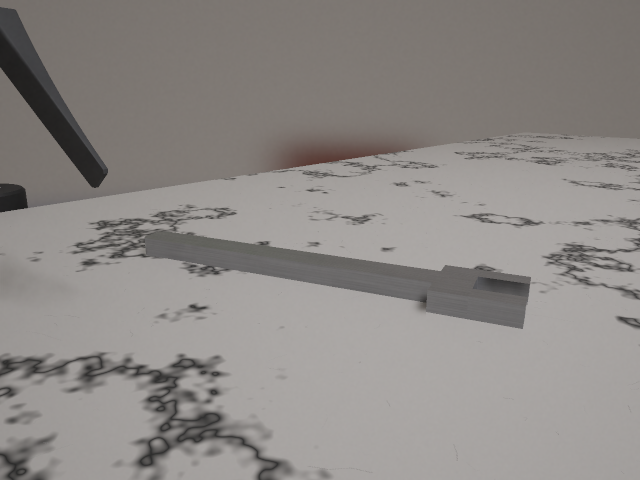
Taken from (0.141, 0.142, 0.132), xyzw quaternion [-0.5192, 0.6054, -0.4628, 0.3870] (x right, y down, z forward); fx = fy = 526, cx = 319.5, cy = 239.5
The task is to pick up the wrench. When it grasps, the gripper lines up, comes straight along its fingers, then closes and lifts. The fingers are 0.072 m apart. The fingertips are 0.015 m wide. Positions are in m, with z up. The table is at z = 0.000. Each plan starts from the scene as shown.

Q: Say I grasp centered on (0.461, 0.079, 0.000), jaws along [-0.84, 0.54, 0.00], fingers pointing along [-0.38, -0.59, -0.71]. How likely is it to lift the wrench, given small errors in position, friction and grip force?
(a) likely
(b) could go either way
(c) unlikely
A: c

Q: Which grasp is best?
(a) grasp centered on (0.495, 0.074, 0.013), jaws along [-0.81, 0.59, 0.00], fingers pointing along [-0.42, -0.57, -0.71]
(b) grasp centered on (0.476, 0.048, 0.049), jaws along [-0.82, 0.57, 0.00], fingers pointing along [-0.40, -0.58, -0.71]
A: (a)

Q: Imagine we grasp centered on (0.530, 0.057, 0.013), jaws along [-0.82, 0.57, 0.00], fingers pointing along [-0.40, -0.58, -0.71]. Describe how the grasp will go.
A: A finger hits the wrench on the way in.

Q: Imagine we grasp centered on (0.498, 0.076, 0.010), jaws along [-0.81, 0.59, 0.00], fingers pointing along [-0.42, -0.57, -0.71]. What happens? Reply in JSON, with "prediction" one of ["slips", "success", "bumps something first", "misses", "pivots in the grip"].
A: {"prediction": "success"}

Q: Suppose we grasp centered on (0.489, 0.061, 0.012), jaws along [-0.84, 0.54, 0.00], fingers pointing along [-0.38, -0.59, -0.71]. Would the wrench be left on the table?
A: No.
